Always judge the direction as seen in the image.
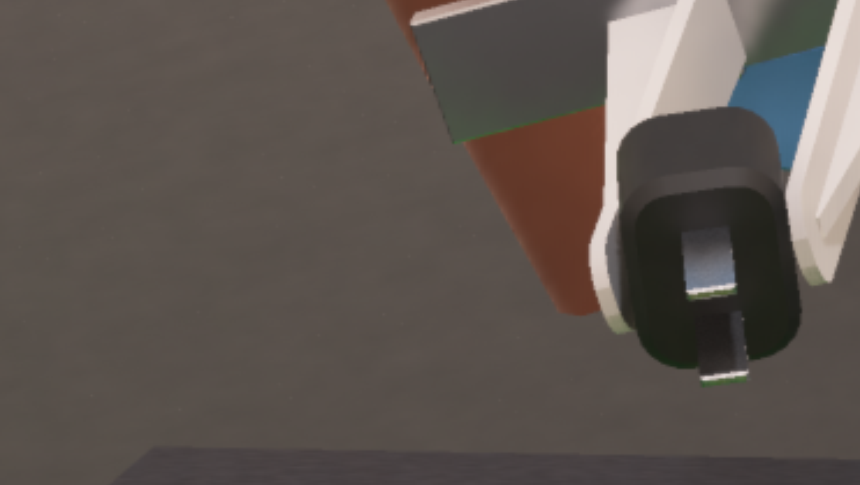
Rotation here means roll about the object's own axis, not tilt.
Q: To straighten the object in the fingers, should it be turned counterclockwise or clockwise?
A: counterclockwise
